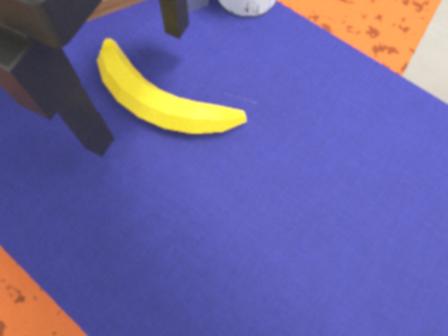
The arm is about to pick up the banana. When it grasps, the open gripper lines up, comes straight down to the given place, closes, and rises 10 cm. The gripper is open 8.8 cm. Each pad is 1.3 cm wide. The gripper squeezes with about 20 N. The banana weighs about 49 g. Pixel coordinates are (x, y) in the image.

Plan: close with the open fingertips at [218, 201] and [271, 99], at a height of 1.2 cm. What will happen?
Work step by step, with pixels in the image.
Way in: clear.
Between the pads: nothing. They close 1.0 cm to the side of it.
Answer: The fingers miss it, and close on air.
